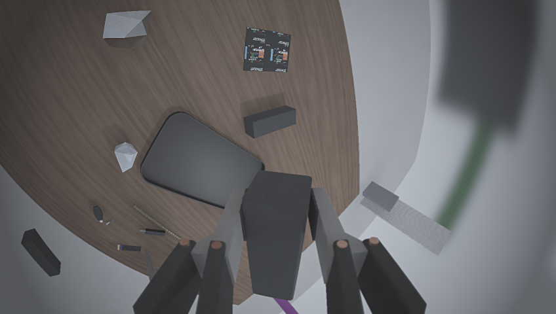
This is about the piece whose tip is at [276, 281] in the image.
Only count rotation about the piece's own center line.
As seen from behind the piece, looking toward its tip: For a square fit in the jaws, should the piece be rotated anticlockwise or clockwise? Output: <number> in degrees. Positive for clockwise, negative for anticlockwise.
-12
